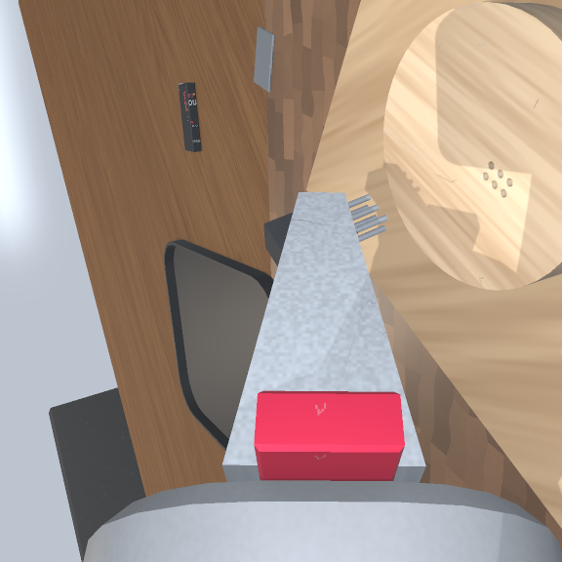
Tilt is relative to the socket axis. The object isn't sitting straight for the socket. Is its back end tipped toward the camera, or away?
Away

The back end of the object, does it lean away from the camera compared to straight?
Yes

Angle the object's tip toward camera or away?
away

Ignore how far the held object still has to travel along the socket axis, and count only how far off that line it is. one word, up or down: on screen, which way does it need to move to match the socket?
up

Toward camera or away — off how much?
2 mm away from the camera.

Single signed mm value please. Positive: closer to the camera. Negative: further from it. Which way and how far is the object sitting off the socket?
-2

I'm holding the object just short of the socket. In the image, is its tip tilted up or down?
Up

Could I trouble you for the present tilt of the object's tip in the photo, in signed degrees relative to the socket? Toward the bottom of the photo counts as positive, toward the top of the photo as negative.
-10°
